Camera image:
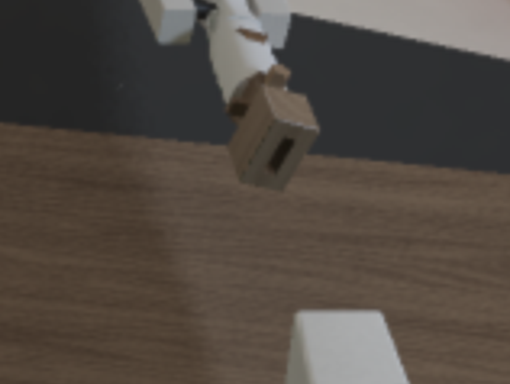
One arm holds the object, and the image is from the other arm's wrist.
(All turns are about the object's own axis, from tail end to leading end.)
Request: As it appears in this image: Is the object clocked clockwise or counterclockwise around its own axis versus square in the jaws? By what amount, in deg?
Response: Clockwise, 14°
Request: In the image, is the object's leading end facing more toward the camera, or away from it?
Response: Toward
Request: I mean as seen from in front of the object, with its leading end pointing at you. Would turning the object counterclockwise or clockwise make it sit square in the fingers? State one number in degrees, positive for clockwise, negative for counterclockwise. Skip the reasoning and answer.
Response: -14
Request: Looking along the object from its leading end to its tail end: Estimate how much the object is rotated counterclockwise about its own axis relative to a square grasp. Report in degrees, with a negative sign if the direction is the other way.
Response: -14
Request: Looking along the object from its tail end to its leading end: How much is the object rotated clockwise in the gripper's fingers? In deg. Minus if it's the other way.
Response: -14
